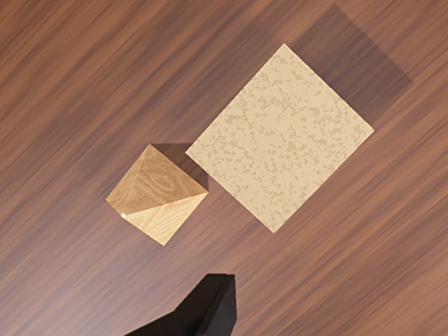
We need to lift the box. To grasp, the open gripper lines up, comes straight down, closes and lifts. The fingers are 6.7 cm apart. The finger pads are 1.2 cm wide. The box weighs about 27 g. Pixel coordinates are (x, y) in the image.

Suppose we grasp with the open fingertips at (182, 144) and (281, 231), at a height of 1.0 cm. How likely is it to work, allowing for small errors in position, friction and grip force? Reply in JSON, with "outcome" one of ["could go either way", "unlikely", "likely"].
{"outcome": "could go either way"}
